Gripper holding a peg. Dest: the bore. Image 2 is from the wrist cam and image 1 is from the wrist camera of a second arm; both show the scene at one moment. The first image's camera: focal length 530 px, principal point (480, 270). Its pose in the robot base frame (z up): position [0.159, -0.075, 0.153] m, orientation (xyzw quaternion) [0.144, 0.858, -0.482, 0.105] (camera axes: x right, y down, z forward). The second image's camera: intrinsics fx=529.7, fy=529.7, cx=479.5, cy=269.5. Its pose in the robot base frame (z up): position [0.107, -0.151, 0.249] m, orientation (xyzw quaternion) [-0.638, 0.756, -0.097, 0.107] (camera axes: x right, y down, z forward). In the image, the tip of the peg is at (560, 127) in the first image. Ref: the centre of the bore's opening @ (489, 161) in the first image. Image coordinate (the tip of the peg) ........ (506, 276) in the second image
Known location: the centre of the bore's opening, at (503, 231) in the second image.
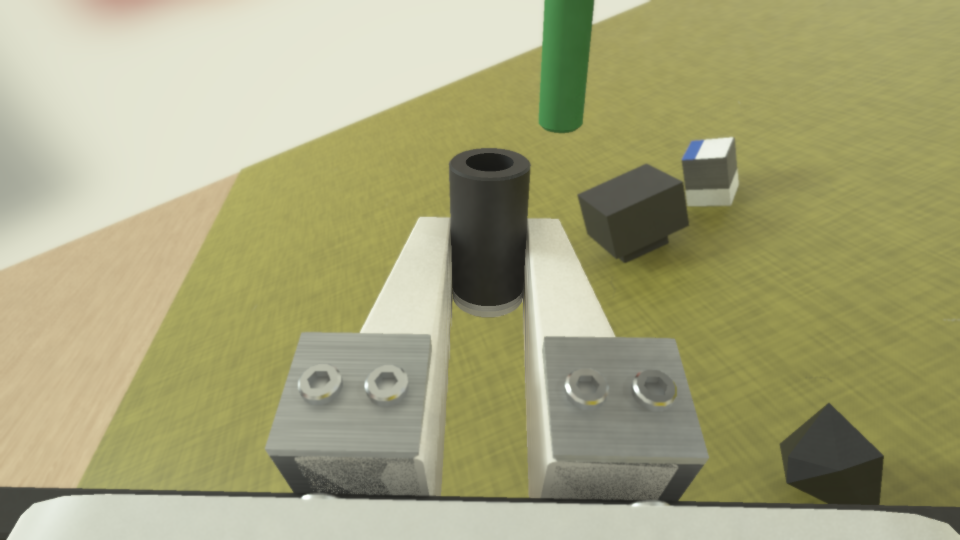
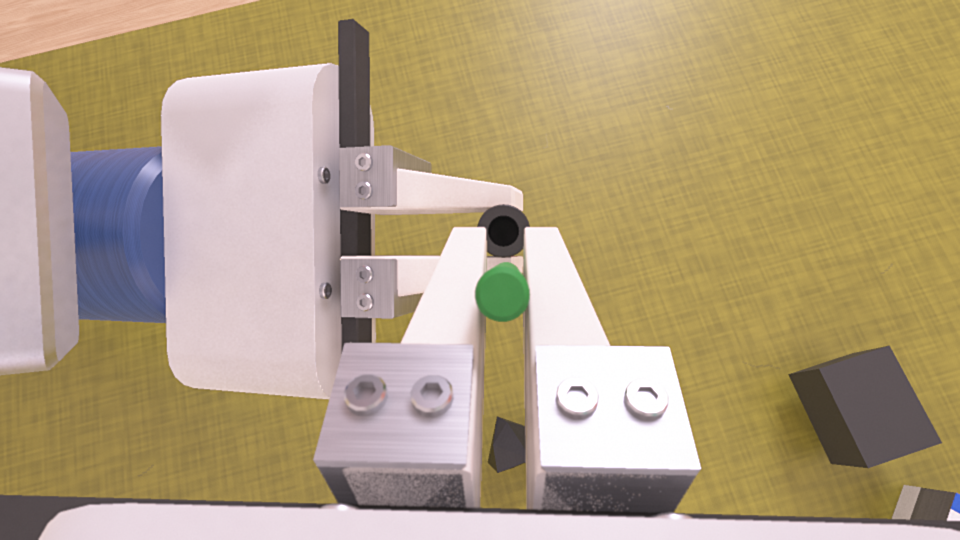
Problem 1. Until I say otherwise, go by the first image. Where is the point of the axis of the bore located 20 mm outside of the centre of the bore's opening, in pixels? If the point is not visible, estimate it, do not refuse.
(491, 34)
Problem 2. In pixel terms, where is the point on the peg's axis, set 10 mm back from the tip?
(564, 63)
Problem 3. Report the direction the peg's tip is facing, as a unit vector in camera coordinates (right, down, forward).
[0.01, 0.83, 0.56]
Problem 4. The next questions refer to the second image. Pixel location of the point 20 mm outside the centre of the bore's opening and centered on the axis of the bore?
(503, 228)
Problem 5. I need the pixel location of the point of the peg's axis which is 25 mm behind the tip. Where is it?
(505, 280)
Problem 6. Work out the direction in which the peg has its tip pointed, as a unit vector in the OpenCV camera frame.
[0.06, -0.02, 1.00]
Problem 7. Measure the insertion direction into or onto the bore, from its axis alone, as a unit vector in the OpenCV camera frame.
[0.05, -0.04, 1.00]
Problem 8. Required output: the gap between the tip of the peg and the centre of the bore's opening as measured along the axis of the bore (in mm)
5.8
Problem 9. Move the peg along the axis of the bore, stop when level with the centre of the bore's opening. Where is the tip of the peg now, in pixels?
(506, 275)
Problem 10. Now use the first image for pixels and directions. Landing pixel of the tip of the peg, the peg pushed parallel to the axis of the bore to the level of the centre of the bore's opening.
(557, 161)
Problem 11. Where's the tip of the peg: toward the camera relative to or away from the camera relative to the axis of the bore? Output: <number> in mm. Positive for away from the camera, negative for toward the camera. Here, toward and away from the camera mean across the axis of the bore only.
+1.5
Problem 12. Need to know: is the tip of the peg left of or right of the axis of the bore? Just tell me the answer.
Right
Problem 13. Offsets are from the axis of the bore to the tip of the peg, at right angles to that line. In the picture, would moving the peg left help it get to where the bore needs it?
Yes
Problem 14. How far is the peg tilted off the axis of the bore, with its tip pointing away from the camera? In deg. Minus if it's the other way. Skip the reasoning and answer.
+1
